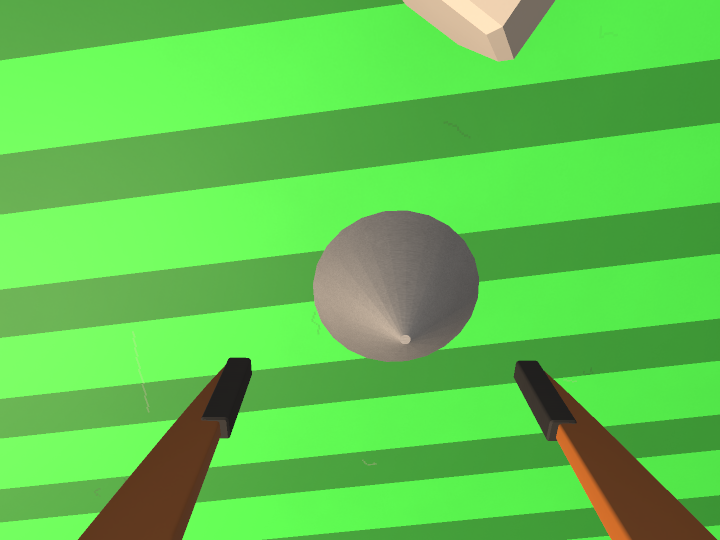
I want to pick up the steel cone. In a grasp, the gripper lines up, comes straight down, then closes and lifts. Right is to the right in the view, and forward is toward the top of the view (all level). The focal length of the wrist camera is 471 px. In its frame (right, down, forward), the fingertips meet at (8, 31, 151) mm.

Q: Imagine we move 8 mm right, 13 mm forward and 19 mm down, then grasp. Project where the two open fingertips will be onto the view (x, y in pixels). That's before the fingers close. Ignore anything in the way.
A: (281, 303) and (523, 306)

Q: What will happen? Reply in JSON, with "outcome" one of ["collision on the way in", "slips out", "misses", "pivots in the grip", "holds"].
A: {"outcome": "slips out"}

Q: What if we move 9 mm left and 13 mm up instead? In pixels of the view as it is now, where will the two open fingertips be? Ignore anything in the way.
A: (212, 391) and (498, 394)

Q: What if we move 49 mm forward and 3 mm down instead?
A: (238, 214) and (532, 218)

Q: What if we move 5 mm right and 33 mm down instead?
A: (283, 317) and (500, 319)
